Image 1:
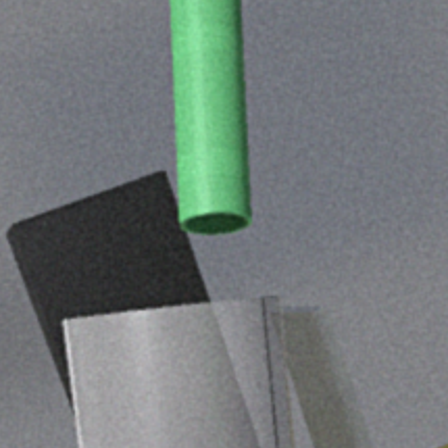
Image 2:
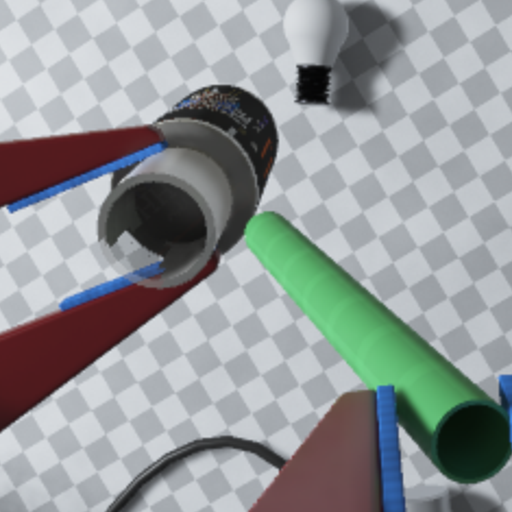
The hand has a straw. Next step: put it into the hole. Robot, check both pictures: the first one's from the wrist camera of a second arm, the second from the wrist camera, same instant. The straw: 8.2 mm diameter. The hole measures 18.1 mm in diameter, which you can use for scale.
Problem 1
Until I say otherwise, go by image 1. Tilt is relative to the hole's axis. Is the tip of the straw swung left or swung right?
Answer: It's swung left.
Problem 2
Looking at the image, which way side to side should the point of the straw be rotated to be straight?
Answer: Right
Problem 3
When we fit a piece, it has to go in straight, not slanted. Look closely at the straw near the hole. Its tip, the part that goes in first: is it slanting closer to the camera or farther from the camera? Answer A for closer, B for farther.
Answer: A
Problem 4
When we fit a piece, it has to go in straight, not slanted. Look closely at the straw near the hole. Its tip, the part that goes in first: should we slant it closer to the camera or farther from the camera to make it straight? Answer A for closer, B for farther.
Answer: B
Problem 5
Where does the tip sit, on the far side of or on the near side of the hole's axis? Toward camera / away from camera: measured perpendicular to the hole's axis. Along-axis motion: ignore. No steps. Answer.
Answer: Far side
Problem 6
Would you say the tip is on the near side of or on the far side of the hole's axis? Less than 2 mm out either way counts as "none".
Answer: Far side
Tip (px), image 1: [216, 223]
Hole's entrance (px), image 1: [171, 308]
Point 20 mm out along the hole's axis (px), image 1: [148, 95]
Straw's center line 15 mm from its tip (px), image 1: [210, 95]
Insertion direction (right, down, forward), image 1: [0.11, 0.98, 0.15]
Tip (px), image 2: [268, 234]
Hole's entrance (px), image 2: [156, 231]
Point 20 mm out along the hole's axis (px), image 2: [137, 257]
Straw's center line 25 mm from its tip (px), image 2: [298, 265]
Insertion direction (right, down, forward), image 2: [-0.03, -0.27, 0.96]
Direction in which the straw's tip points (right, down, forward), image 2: [-0.27, -0.24, 0.93]
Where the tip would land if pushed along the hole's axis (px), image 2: [271, 223]
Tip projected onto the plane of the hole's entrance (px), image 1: [224, 304]
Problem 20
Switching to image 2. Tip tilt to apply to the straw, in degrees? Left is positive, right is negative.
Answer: -14°
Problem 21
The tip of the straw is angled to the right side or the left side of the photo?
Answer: It is angled to the left side.
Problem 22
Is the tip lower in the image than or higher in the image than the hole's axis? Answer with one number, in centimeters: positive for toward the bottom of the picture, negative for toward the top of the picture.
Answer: -0.1
